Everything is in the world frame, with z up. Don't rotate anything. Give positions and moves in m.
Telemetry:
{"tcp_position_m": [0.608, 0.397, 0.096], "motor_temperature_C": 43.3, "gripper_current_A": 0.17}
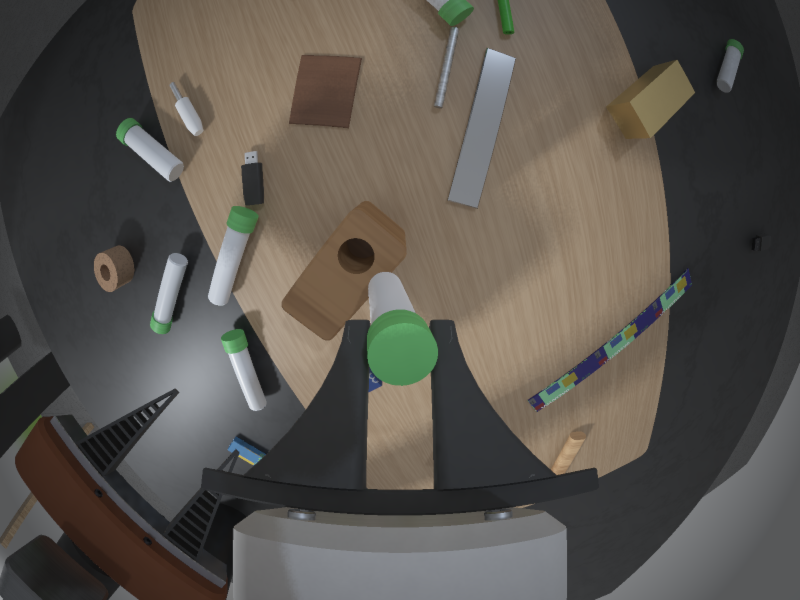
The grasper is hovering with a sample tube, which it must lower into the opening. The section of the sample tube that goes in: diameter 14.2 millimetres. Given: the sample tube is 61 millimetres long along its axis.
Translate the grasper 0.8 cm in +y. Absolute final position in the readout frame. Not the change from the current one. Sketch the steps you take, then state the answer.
Now at [0.608, 0.397, 0.096]
Move by [0.000, 0.008, 0.000]
x: 0.608 + 0.000 = 0.608
y: 0.397 + 0.008 = 0.405
z: 0.096 + 0.000 = 0.096
Answer: [0.608, 0.405, 0.096]
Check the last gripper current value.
0.17 A
